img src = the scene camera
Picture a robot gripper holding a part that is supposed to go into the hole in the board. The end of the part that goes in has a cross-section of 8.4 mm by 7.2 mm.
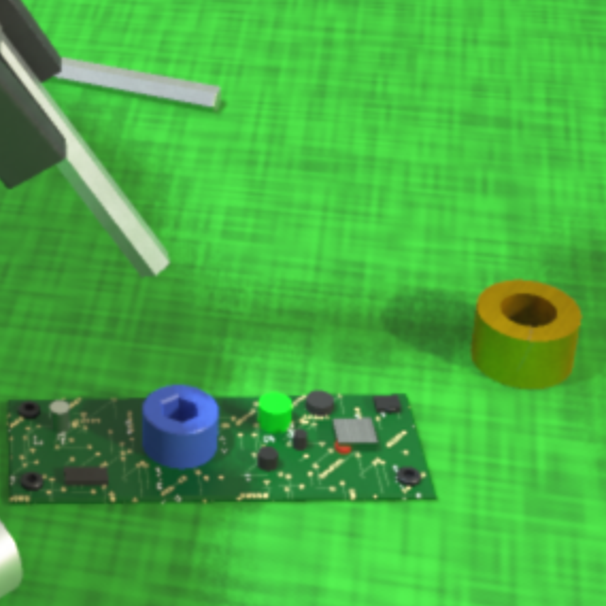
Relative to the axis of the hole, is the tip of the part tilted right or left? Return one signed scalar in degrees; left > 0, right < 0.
-32

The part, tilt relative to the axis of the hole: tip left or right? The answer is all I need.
Right

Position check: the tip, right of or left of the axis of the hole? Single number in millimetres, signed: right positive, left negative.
-7

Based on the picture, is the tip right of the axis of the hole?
No

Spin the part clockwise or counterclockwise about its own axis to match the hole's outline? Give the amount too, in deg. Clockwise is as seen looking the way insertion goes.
0 degrees
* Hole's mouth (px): (180, 408)
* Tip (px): (155, 266)
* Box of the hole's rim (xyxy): [163, 396, 198, 420]
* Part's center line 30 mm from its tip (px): (84, 172)

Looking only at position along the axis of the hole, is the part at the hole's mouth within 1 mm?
No
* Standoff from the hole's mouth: 42 mm
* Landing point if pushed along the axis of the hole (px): (152, 408)
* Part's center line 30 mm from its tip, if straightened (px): (158, 156)
